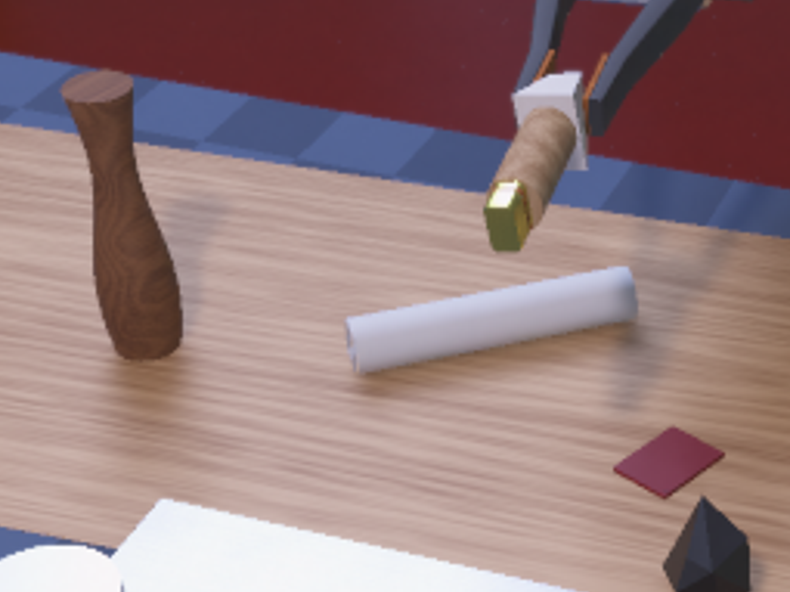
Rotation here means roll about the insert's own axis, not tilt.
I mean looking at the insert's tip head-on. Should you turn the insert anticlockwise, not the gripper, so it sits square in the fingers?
no
